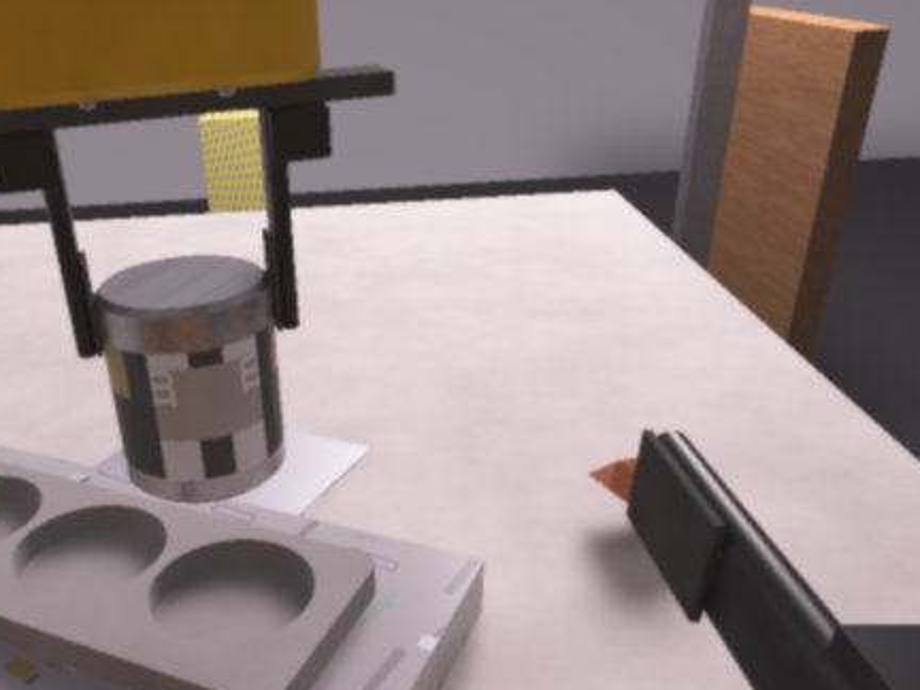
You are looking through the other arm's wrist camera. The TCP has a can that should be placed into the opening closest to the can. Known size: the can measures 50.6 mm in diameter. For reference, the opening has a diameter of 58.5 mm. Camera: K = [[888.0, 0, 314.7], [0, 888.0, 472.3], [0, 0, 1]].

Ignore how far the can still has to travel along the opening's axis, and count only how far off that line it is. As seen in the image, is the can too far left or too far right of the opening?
Too far left
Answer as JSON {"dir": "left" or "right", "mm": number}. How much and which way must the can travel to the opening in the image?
{"dir": "right", "mm": 2}
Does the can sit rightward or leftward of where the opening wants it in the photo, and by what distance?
Leftward, 2 mm
